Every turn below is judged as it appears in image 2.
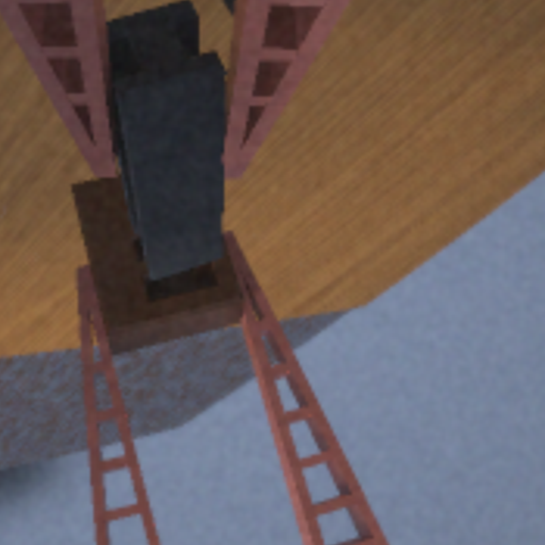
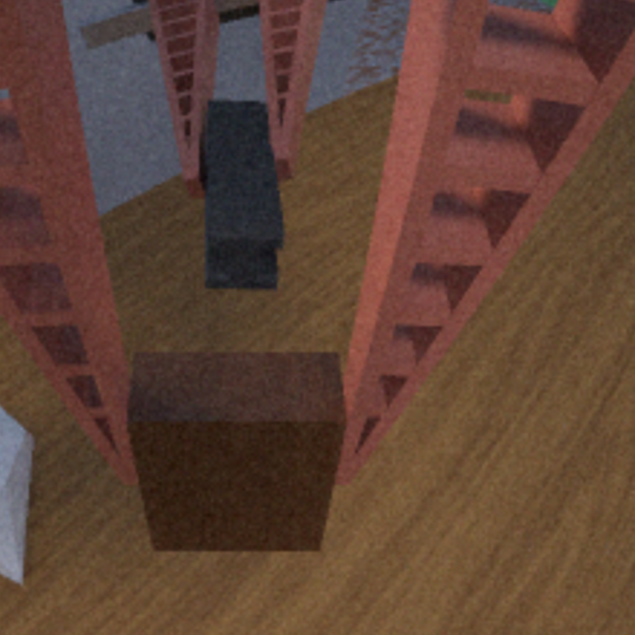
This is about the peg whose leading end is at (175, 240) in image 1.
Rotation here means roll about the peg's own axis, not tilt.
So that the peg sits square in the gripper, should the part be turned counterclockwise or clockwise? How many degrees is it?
counterclockwise, 19°
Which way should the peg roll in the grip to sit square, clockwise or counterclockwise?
counterclockwise
